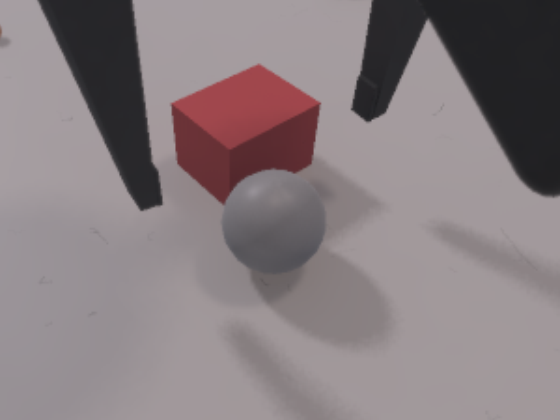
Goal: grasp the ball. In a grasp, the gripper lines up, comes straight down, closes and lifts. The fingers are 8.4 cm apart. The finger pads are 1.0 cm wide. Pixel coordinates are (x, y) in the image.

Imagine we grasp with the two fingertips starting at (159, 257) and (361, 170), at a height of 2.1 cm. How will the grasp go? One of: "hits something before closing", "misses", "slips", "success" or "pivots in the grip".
success
